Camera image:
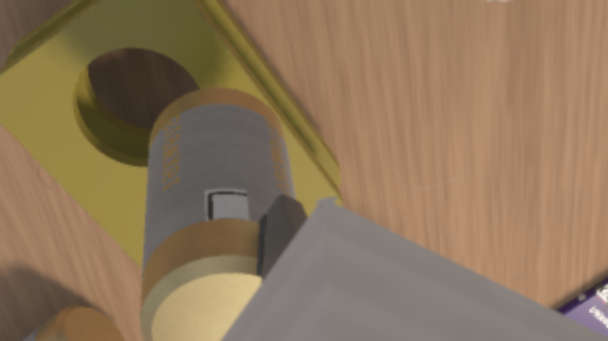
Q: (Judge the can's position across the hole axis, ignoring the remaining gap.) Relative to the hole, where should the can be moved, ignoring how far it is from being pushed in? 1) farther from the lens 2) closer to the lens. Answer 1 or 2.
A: 1

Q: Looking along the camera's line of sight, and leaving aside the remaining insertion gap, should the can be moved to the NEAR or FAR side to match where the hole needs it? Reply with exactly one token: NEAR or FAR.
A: FAR

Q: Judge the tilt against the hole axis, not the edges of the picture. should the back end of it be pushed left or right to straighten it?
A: left

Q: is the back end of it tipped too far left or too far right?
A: right

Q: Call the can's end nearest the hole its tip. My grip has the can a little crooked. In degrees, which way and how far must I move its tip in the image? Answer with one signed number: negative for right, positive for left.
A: -5.9°

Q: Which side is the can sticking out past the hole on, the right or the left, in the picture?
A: right

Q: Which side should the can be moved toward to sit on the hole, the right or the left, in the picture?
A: left

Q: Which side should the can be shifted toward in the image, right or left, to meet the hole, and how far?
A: Left, 19 mm
